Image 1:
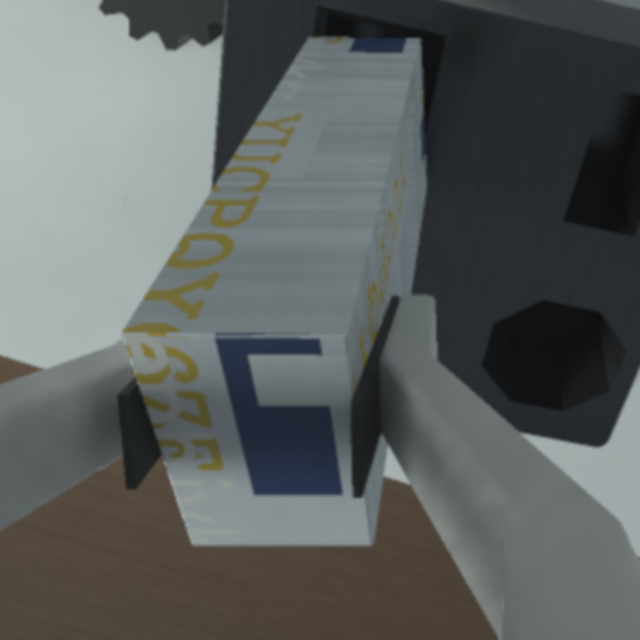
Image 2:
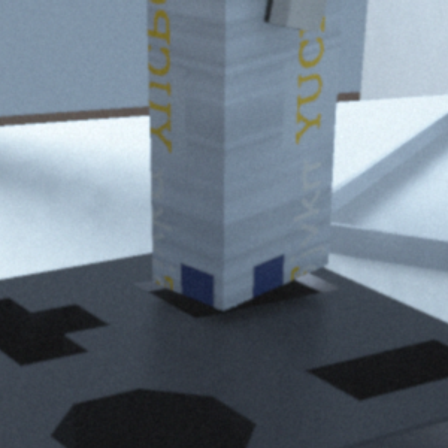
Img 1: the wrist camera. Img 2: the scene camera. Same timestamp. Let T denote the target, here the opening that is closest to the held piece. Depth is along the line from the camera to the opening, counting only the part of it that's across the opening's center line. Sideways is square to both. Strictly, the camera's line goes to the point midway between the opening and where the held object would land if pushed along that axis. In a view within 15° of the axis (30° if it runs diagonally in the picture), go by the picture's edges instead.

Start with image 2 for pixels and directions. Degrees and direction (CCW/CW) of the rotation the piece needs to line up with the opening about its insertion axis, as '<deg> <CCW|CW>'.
12 CW
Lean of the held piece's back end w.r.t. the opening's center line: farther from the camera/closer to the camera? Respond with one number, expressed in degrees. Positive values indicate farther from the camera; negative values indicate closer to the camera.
-5
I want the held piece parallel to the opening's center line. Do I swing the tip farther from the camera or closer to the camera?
Closer
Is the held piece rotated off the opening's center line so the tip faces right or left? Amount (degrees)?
Right, 1°
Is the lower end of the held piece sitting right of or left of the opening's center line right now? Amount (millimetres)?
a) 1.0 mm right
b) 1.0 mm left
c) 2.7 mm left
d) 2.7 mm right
a
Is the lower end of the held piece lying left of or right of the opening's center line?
Right
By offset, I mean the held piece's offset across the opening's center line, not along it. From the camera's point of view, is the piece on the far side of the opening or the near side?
The near side
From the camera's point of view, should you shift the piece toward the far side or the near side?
The far side
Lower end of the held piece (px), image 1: [371, 116]
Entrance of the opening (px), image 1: [367, 108]
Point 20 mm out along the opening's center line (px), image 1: [346, 148]
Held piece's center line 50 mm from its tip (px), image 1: [321, 269]
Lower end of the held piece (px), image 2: [241, 273]
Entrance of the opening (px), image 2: [236, 285]
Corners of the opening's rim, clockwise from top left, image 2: [144, 284], [271, 260], [329, 287], [198, 314]
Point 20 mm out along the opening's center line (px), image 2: [240, 205]
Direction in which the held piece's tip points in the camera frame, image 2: [0.02, 0.86, 0.51]
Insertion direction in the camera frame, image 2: [-0.01, 0.90, 0.44]
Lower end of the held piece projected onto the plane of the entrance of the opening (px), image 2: [241, 287]
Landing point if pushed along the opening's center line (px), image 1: [374, 109]
